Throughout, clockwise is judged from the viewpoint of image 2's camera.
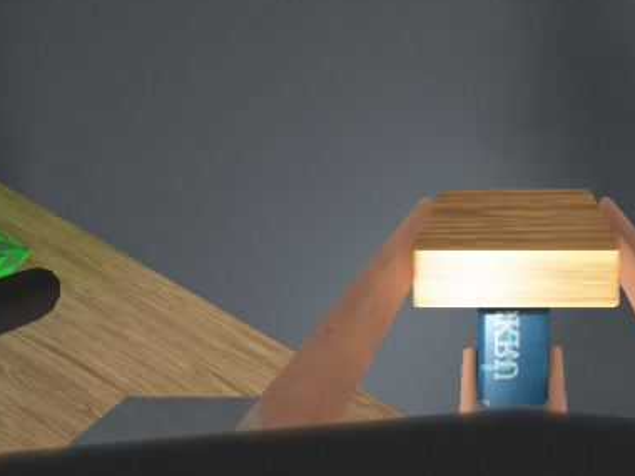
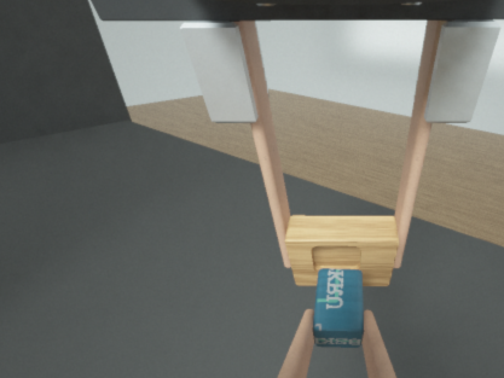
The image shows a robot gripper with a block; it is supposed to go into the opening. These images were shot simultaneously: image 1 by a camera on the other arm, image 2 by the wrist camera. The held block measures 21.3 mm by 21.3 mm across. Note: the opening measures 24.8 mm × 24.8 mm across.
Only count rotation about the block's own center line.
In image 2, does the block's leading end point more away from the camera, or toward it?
away
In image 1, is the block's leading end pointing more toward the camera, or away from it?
toward
